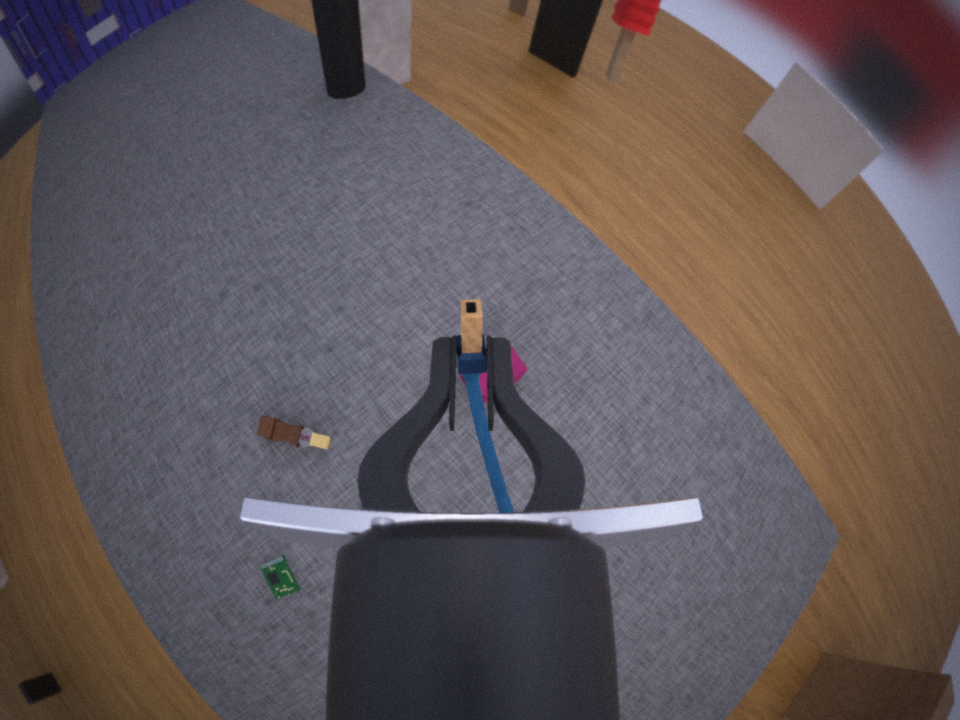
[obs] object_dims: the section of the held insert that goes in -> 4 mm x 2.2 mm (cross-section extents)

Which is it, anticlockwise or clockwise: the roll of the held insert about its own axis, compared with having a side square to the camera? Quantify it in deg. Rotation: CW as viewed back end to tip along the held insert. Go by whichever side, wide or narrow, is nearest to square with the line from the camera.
Anticlockwise, 14 deg

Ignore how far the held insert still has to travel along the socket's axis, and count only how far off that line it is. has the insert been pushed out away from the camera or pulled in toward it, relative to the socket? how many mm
pushed out away from the camera, 7.8 mm

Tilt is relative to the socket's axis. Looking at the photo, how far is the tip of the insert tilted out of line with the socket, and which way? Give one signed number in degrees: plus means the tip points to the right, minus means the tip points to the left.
-8°

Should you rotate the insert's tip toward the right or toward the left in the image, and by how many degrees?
Toward the right, 8°

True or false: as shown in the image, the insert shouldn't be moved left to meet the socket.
False

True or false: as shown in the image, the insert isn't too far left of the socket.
True

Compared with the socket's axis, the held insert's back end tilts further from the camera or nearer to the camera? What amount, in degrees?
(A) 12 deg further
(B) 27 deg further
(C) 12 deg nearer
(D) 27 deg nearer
C

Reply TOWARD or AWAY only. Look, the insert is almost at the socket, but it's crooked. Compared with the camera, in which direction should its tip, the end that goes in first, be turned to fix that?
TOWARD

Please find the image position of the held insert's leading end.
[611, 80]

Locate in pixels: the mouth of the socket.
[471, 307]

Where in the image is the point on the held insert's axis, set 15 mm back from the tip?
[631, 19]

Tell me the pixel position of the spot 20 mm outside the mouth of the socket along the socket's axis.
[471, 246]

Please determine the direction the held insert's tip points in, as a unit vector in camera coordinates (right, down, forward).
[-0.13, 0.48, 0.87]

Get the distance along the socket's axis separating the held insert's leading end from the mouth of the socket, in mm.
62.9 mm

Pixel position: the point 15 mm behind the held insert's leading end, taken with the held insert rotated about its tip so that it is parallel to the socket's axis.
[618, 15]

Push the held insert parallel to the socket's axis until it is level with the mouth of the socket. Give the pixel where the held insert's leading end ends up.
[571, 301]
